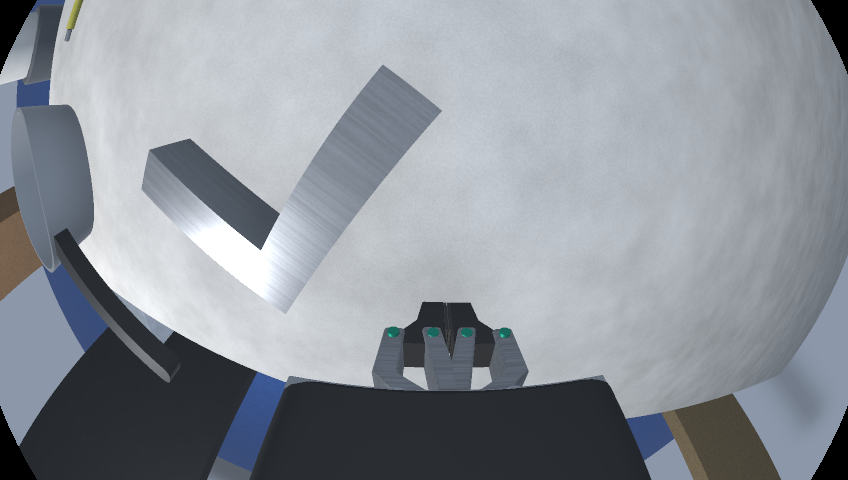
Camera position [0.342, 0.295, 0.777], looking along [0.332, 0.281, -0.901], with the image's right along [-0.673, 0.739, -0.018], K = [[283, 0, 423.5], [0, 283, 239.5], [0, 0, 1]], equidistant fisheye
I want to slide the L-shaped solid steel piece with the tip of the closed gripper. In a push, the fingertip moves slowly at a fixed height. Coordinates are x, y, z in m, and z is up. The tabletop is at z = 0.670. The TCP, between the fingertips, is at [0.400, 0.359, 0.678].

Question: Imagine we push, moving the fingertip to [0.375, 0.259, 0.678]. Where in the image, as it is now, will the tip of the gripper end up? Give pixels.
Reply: [295, 122]

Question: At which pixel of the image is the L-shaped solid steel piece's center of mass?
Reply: [271, 201]

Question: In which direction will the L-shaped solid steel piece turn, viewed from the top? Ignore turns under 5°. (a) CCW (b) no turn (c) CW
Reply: a

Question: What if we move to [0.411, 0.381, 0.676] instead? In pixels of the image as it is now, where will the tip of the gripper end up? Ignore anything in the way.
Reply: [460, 344]
